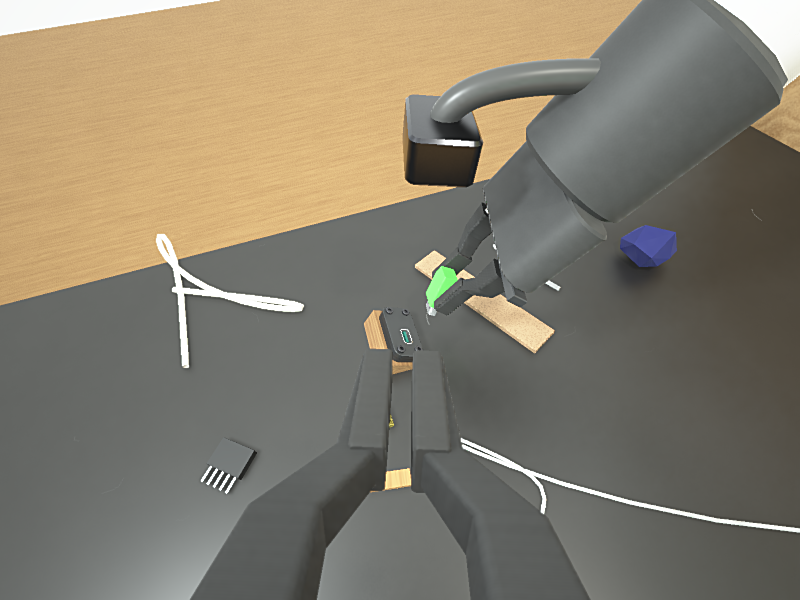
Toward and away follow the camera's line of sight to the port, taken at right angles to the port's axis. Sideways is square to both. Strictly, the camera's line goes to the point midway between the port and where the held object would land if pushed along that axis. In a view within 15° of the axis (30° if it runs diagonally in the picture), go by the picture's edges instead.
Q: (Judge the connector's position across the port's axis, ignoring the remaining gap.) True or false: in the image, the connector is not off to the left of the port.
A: True
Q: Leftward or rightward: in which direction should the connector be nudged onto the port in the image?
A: Leftward
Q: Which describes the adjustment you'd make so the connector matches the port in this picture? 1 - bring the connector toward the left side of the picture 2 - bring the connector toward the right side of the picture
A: 1
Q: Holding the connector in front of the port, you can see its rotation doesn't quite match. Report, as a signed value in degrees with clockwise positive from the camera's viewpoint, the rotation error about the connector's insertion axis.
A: +15 degrees
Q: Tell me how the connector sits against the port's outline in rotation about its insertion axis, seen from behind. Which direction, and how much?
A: Clockwise, 15 degrees
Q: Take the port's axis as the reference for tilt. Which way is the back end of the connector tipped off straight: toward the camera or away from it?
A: The back end is tipped away from the camera.
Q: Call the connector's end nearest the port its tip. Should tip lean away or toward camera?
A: away
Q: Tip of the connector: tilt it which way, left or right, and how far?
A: 8° to the left
